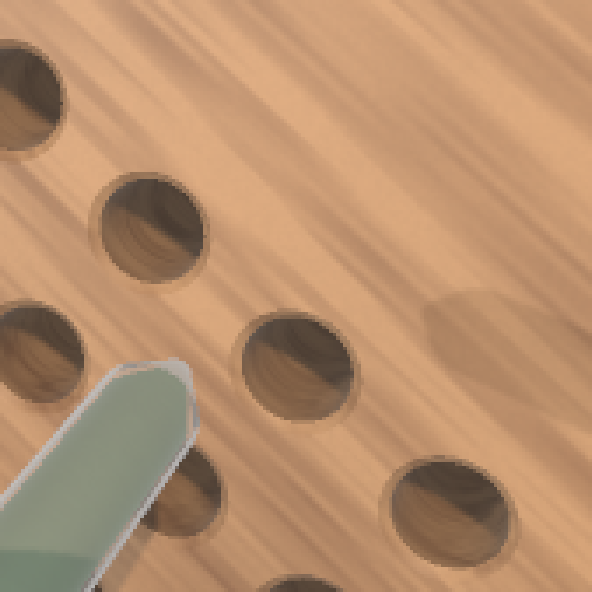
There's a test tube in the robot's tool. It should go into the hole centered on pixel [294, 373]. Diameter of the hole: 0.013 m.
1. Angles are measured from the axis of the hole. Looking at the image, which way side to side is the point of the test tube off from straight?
Right
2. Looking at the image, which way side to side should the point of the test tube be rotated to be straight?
Left
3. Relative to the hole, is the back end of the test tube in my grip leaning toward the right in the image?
No
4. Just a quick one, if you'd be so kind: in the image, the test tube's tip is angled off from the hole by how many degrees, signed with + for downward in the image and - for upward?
-5.7°
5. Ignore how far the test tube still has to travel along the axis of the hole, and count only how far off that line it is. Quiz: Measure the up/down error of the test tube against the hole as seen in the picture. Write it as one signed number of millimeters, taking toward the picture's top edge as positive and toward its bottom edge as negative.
+11.8 mm
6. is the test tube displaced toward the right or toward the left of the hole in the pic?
toward the left
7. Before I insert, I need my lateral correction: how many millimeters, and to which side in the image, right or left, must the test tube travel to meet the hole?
3.9 mm, right
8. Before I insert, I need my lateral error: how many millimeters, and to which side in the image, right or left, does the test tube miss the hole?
3.9 mm, left
